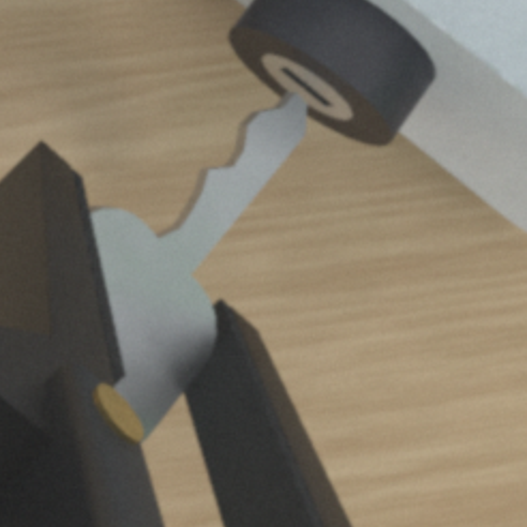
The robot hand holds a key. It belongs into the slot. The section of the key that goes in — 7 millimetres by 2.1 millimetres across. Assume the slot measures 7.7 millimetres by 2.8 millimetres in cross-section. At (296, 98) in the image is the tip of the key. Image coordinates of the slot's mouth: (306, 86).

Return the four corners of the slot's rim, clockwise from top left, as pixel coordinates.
(278, 68), (286, 66), (334, 105), (325, 106)
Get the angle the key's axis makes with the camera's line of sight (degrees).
66
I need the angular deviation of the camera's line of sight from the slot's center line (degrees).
74
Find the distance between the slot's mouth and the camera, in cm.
14.4 cm
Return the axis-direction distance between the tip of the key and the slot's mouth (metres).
0.0017
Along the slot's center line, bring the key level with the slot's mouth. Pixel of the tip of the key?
(304, 87)
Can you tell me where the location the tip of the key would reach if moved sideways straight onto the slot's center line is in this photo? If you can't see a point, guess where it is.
(298, 97)
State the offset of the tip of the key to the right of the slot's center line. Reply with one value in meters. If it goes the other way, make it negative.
-0.0001
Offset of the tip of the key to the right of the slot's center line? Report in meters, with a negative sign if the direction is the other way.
-0.0001
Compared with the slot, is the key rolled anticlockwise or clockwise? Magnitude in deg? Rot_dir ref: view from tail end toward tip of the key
11° clockwise
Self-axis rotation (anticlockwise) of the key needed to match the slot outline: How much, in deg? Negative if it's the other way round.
+11
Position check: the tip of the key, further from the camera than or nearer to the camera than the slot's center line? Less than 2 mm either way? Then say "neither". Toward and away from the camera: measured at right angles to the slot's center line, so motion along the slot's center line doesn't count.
neither
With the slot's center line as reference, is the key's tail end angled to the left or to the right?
Left
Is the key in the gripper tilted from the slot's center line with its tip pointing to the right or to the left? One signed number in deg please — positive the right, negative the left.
+3
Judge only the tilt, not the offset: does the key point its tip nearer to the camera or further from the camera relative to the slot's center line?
Further
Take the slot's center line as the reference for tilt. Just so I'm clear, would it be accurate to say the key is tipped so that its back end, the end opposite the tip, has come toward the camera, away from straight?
Yes
